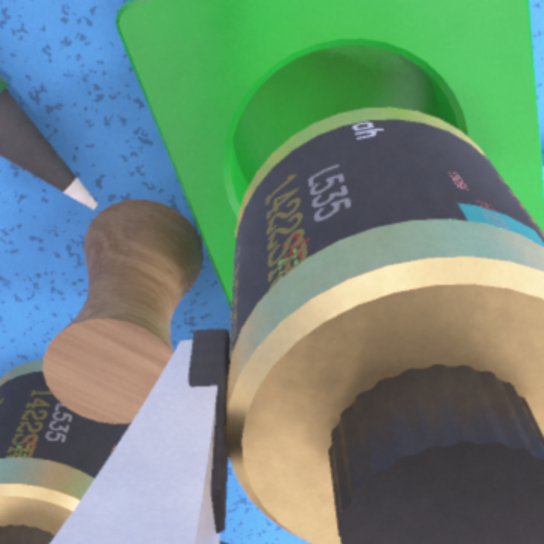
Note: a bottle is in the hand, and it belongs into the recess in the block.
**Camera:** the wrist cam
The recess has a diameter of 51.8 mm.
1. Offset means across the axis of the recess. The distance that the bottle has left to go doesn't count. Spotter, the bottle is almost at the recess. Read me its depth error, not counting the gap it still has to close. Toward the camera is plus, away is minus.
-1 mm
